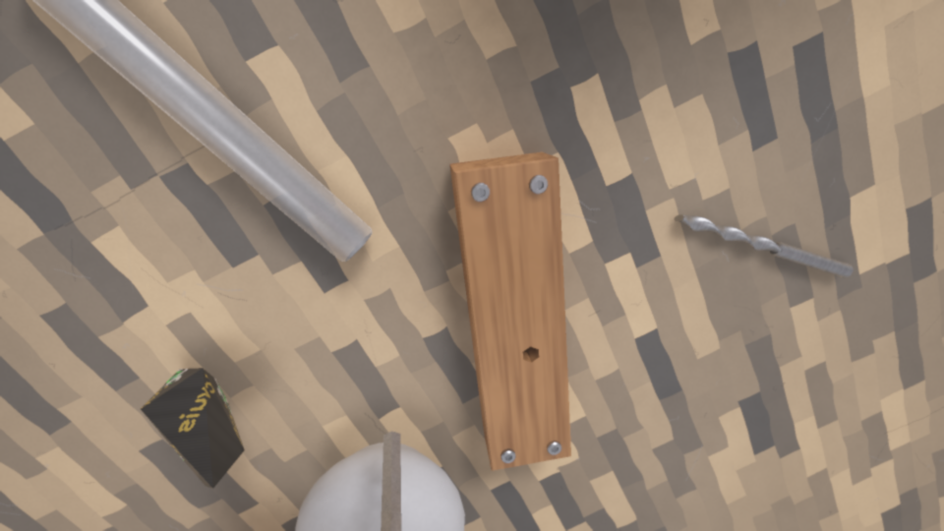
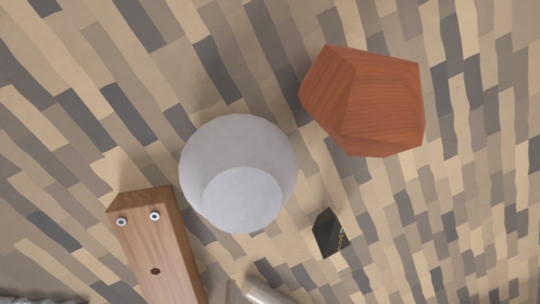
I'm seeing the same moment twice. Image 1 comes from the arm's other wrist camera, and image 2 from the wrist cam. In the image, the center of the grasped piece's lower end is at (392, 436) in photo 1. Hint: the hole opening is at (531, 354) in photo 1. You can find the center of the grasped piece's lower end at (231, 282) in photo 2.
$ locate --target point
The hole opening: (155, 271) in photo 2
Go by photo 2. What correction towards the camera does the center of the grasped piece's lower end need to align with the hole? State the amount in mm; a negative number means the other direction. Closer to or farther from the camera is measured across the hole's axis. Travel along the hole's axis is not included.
-16
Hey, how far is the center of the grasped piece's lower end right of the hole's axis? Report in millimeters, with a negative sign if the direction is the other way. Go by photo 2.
34
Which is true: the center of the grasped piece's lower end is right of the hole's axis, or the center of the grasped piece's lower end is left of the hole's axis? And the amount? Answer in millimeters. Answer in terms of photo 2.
Right, 34 mm
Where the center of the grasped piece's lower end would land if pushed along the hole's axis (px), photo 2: (230, 250)
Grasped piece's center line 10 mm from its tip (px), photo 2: (230, 300)
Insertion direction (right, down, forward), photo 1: [-0.12, -0.33, 0.94]
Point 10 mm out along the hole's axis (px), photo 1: (540, 375)
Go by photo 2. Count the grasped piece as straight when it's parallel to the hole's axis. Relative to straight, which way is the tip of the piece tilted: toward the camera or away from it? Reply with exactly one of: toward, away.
away
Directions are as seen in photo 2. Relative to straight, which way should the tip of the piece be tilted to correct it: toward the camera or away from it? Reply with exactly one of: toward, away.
toward
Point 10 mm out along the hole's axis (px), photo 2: (149, 289)
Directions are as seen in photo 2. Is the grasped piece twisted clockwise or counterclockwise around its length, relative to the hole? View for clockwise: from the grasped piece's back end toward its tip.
Clockwise
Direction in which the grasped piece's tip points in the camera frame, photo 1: [-0.15, -0.49, 0.86]
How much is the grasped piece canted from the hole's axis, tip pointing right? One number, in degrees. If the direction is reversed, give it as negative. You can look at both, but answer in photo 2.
4
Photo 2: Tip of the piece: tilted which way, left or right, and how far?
4° to the right
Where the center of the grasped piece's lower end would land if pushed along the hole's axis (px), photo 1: (395, 389)
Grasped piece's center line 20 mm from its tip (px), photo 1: (391, 521)
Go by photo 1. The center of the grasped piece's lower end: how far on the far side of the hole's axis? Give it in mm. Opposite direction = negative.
3
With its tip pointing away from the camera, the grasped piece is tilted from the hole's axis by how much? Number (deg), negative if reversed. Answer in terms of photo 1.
-10
